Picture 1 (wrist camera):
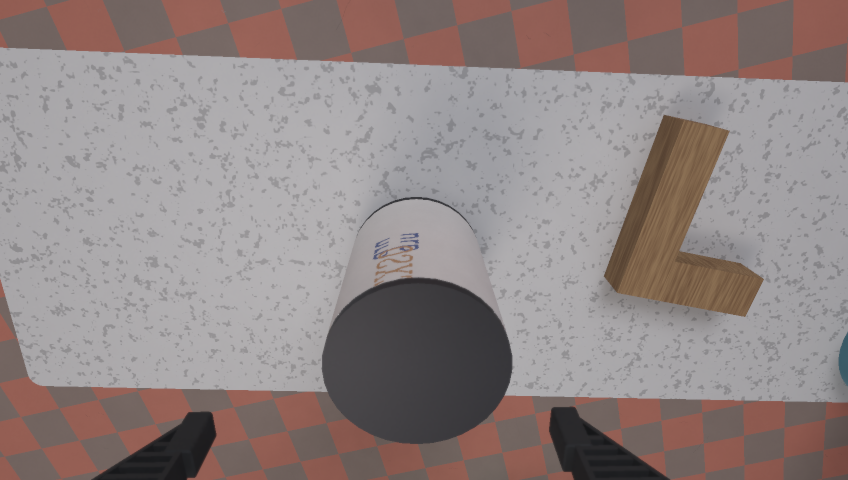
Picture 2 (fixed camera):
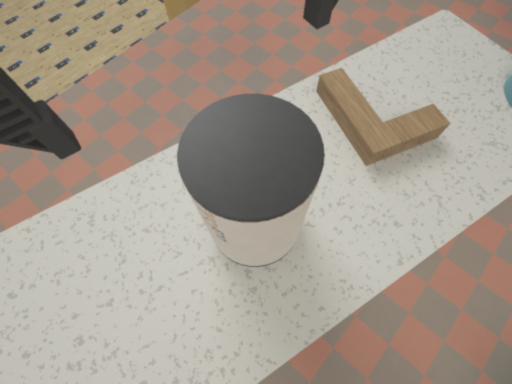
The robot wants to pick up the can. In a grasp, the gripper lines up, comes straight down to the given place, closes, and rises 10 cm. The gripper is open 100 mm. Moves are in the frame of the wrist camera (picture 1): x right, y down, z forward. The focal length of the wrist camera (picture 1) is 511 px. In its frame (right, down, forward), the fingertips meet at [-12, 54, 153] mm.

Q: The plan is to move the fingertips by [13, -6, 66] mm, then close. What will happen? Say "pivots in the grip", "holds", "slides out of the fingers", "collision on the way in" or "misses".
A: holds
